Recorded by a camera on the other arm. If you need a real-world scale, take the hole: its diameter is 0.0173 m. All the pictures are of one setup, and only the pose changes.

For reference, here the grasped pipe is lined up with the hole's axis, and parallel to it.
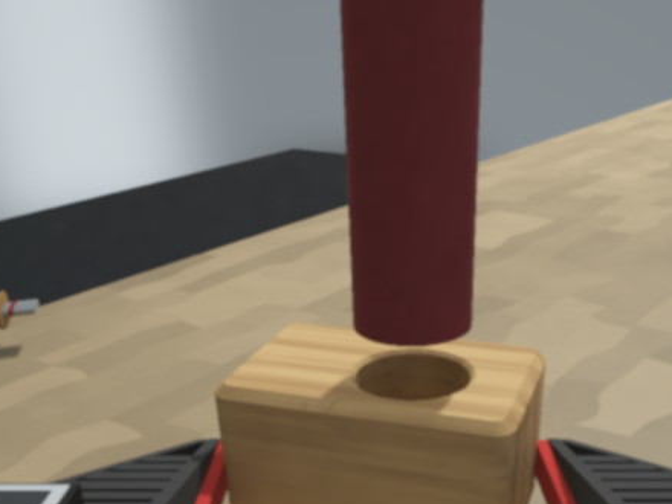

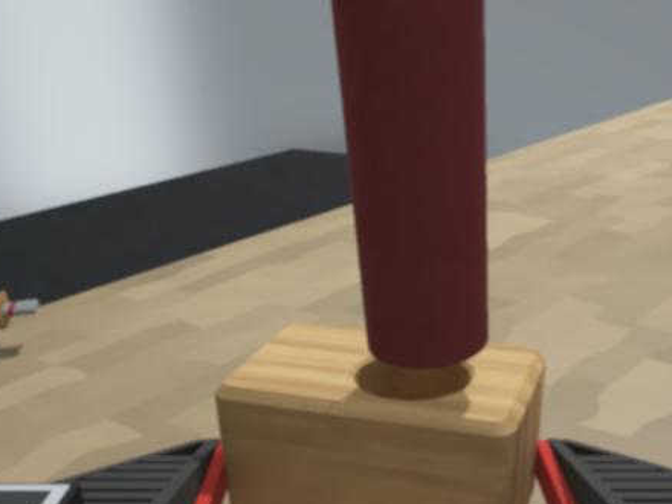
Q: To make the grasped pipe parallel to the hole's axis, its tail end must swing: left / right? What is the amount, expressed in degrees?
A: 3.4° right
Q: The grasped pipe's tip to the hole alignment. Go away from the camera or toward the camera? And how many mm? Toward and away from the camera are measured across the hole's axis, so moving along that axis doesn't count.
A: 3.2 mm away
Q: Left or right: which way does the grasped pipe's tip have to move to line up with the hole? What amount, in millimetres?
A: 2.1 mm left
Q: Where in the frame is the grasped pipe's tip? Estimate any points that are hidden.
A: [427, 339]
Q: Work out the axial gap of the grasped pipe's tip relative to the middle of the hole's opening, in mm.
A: 6.6
